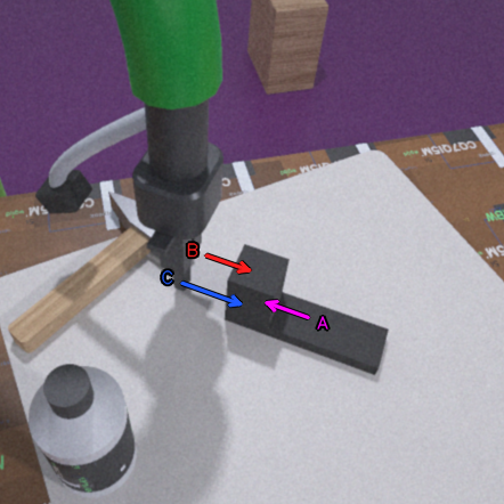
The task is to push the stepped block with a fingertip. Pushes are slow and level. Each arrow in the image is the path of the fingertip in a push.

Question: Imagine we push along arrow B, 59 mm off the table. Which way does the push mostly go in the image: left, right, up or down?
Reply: right

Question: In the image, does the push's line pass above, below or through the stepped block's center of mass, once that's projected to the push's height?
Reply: Through it

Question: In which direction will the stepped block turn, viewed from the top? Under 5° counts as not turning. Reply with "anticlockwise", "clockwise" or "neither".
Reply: neither
